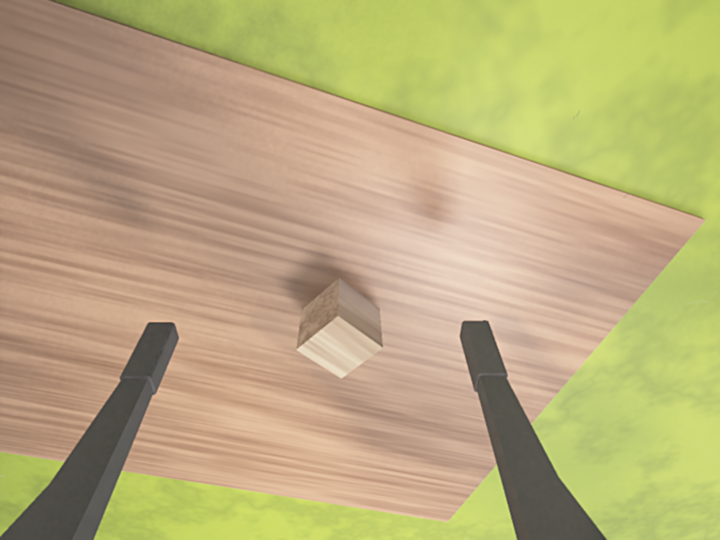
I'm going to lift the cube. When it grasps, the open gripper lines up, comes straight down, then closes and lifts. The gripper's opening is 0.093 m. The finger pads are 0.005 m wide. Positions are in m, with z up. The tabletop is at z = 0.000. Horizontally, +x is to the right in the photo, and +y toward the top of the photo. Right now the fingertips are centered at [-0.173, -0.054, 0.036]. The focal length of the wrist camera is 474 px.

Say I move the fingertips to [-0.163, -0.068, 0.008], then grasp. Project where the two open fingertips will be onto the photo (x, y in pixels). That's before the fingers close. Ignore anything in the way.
[233, 307] and [467, 306]

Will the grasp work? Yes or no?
No

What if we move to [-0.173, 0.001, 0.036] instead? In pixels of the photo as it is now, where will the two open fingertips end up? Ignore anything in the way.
[128, 175] and [482, 175]

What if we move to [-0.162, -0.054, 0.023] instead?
[220, 303] and [483, 302]

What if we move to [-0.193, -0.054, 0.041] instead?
[110, 341] and [401, 339]
